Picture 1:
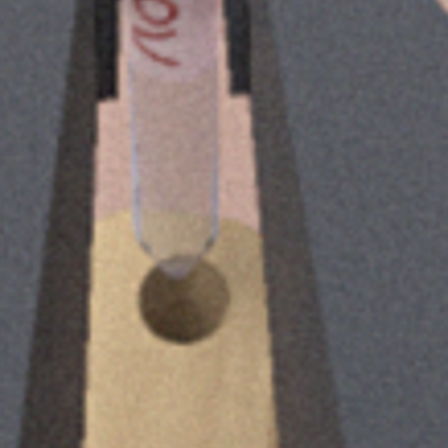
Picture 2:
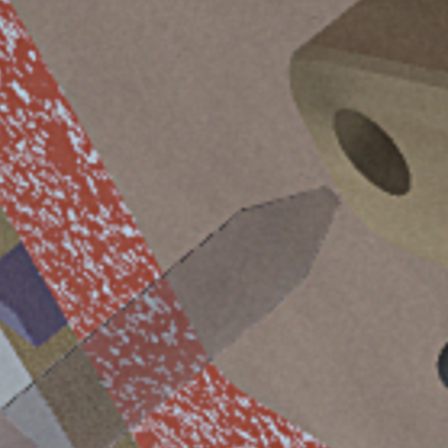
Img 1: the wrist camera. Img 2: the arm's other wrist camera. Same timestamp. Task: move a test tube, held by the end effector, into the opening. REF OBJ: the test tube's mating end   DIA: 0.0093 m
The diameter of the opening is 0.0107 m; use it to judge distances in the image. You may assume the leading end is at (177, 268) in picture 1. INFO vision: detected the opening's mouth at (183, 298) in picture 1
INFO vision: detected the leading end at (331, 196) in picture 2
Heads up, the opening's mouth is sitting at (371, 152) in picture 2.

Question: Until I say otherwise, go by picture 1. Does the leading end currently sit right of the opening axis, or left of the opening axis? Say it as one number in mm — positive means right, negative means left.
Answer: -0.6
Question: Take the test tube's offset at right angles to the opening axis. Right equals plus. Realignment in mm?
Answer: 0.6 mm
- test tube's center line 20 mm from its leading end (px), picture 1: (175, 160)
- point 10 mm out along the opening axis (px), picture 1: (182, 248)
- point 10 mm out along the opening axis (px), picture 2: (302, 211)
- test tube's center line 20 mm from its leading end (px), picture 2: (183, 320)
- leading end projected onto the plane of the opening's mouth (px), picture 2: (376, 157)
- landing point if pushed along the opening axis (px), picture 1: (178, 301)
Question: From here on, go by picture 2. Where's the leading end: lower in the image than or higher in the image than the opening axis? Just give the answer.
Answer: lower
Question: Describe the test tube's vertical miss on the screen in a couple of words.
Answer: Too far down
